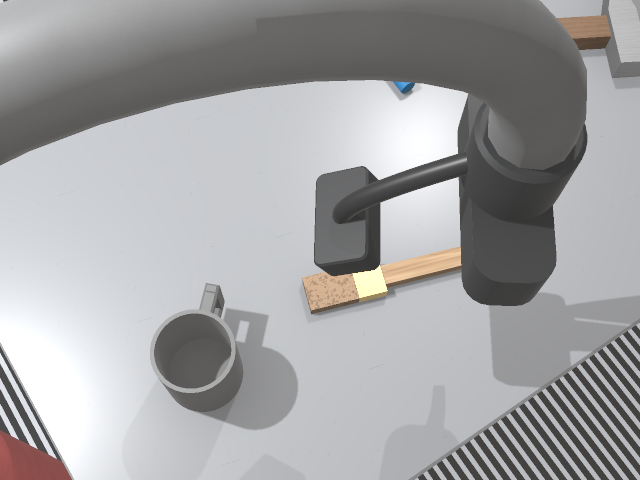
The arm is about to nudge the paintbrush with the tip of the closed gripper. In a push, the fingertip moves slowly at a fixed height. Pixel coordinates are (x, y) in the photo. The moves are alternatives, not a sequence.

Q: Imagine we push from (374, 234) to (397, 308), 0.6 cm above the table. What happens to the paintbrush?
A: It slides, and turns clockwise by about 40° (seen from above).

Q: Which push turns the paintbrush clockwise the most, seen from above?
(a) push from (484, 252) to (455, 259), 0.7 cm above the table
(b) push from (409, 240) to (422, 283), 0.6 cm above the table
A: (b)

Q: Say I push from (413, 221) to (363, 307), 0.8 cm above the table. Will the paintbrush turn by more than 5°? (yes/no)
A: yes

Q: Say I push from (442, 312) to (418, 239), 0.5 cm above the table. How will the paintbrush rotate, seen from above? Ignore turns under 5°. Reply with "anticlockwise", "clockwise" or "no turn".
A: anticlockwise

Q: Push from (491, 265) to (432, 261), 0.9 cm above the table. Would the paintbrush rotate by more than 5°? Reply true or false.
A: true

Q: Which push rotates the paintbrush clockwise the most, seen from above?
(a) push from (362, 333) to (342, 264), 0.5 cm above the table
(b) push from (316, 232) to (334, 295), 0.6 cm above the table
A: (a)

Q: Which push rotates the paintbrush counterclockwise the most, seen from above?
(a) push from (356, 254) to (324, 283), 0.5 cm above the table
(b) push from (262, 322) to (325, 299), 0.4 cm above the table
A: (a)

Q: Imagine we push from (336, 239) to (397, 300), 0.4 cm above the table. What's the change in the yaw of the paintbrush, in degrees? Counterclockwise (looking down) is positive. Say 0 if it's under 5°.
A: 26

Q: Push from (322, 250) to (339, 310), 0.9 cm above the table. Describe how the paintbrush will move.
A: It slides, and turns counterclockwise by about 30° (seen from above).

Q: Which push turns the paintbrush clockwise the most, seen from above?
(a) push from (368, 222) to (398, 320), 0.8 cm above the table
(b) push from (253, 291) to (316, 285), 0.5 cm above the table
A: (a)
